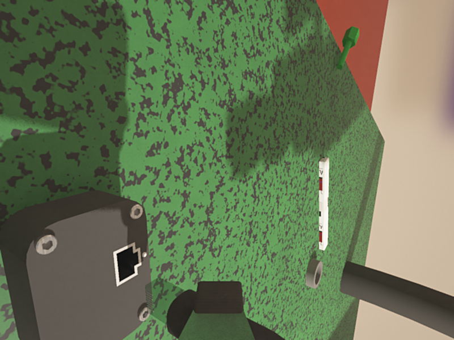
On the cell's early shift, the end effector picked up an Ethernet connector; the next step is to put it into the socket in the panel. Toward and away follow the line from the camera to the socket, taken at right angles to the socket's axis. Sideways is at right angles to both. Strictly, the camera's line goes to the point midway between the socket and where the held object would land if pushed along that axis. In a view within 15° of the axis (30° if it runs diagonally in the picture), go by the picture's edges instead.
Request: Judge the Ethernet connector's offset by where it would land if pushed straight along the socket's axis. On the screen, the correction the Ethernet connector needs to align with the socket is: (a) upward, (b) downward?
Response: (a) upward

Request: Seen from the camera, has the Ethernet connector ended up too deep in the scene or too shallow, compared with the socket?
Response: Too deep
